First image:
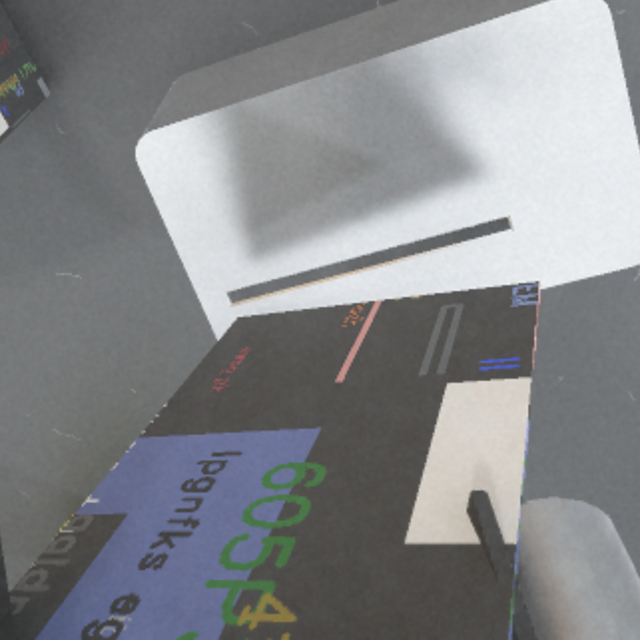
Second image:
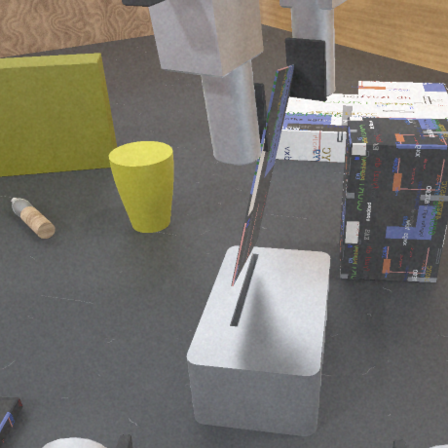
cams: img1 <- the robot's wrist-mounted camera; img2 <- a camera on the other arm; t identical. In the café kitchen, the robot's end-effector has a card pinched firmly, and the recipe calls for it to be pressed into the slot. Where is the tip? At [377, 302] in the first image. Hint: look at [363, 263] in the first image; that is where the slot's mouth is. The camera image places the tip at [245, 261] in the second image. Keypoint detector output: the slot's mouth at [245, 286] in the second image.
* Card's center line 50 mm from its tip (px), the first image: [289, 478]
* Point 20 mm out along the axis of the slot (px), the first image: [366, 322]
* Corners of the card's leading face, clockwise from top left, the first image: [244, 315], [530, 281], [531, 286], [246, 320]
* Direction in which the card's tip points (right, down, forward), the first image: [0.36, -0.28, 0.89]
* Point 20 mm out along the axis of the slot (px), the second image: [244, 250]
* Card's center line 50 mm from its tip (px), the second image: [268, 154]
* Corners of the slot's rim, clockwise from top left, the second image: [253, 252], [258, 253], [237, 325], [230, 325]
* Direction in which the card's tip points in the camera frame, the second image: [-0.21, 0.91, 0.36]
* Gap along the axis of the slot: 16 mm
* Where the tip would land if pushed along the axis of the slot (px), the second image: [246, 289]
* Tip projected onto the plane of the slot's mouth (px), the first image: [373, 256]
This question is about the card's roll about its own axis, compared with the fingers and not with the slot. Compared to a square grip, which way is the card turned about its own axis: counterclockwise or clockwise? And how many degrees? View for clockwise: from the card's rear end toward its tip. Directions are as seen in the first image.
Counterclockwise, 18°
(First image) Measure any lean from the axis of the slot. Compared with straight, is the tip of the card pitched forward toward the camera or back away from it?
The tip is pitched back away from the camera.
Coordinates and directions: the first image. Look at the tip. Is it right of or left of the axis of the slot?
Right
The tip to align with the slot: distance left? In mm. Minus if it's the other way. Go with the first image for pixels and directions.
2
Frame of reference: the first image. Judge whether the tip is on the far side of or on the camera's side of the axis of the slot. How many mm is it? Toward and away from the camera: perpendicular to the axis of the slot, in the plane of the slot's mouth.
Camera's side, 1 mm
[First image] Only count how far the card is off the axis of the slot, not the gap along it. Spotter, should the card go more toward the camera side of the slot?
No
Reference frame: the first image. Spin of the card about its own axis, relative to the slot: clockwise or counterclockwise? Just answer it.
Clockwise
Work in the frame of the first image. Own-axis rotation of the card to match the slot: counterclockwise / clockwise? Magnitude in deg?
Counterclockwise, 2°
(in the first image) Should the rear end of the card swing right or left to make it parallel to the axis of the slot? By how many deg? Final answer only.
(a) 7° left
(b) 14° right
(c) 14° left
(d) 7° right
b
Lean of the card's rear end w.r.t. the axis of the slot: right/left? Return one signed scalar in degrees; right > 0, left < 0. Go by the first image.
-14
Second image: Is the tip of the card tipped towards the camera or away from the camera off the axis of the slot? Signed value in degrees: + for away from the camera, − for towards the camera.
-9
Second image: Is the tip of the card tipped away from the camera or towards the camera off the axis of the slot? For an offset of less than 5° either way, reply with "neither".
Towards
